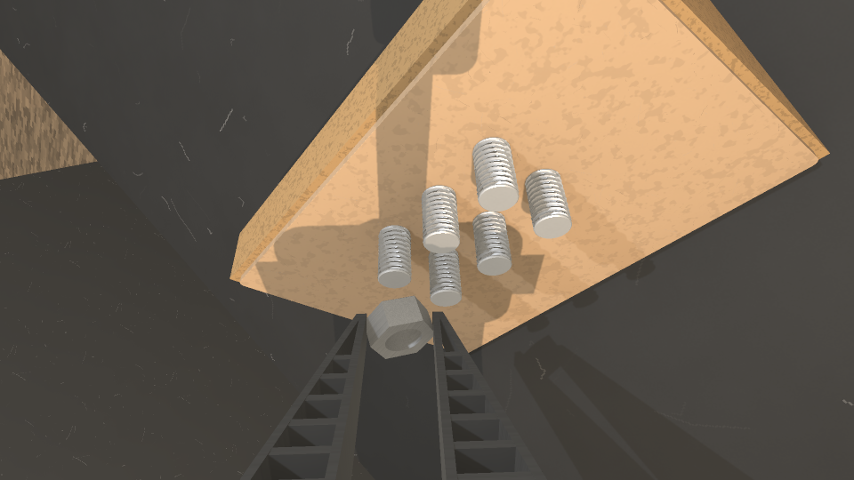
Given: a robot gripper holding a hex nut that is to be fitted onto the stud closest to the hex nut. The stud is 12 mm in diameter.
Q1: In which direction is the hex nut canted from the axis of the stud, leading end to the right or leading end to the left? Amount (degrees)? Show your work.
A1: Leading end at (395, 315)
10 mm back along its center line: (403, 339)
If it were straight, that would be at (395, 342)
The difference has a component of 7.9 px to the right
At about 3.07 px/mm, that's 7.9 / 3.07 = 2.6 mm
Its back end leans asin(2.6 / 10) = 15° that way, so its leading end points to the left
=> Left, 15°

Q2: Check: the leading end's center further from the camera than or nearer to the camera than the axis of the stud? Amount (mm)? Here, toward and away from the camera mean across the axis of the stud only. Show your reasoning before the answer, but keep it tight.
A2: Leading end at (395, 315), stud at (394, 279)
Gap along the axis ≈ 11.4 mm
Pushed straight on, it lands at (395, 286)
Its miss has a component of 6.1 px further from the camera
Scale that way ≈ 1.54 px/mm
Offset = 6.1 / 1.54 = 4.0 mm
=> Further, 4.0 mm

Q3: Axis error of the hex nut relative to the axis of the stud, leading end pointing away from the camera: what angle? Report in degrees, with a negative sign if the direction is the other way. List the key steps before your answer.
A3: Leading end at (395, 315)
10 mm back along its center line: (403, 339)
If it were straight, that would be at (395, 342)
The difference has a component of 1.2 px nearer to the camera
At about 1.37 px/mm, that's 1.2 / 1.37 = 0.9 mm
Its back end leans asin(0.9 / 10) = 5° that way, so its leading end points further from the camera
=> 5
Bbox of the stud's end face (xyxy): [377, 270, 411, 288]
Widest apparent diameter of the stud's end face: 33 px
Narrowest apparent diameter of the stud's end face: 18 px
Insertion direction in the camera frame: [-0.03, -0.80, 0.59]
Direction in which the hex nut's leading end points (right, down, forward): [-0.29, -0.72, 0.62]
